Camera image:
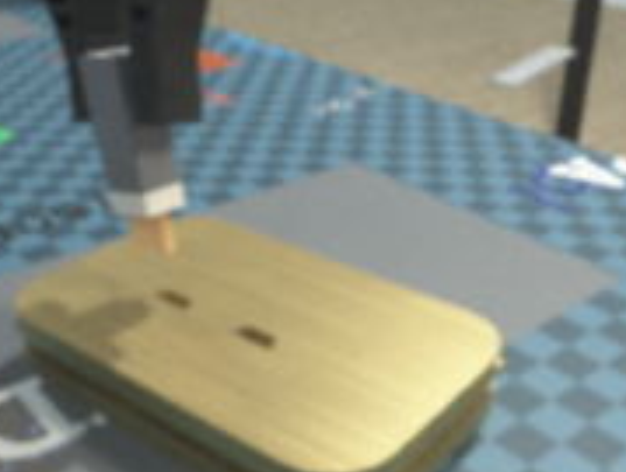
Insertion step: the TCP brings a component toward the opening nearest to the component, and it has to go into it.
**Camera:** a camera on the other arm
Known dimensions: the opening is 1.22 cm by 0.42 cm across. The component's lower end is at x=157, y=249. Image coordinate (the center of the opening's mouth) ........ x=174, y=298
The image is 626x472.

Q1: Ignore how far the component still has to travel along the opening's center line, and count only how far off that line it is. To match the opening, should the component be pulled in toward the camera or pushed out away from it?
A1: Pulled in
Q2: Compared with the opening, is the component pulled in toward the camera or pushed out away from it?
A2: Pushed out
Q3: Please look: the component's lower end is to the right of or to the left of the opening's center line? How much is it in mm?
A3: 2.3 mm left
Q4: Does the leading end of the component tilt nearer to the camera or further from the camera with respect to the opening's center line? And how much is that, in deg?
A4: 11 deg nearer
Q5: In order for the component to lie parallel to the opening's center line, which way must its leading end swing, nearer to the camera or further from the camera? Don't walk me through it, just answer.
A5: further
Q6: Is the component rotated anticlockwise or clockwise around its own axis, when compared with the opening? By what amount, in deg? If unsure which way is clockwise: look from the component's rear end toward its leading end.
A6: Unclear from this view: probably between 18 deg clockwise and 13 deg anticlockwise. I'd look again from closer, or from another side.
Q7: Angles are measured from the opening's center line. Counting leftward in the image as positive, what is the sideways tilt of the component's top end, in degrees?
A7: 5°
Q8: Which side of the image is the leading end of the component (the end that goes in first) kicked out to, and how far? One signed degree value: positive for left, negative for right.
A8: -5°
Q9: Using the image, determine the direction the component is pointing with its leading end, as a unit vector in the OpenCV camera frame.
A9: [0.12, 0.92, 0.38]
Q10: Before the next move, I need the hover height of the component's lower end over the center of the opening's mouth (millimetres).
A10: 10.9
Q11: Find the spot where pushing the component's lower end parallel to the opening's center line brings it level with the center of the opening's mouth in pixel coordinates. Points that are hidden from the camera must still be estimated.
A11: x=163, y=290
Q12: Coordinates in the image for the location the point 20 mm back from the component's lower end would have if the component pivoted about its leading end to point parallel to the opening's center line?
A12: x=147, y=166
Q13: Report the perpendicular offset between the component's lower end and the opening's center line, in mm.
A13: 4.8
